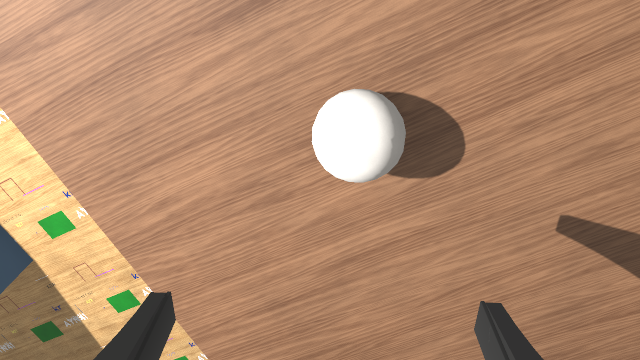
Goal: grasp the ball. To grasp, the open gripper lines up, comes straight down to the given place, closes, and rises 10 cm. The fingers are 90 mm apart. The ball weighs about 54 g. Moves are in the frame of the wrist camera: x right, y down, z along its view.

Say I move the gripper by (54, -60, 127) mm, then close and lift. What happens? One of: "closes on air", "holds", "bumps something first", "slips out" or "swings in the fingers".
bumps something first

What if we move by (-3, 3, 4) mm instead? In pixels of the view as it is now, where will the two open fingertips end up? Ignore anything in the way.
(167, 310) and (462, 319)

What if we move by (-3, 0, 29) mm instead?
(191, 283) and (440, 290)
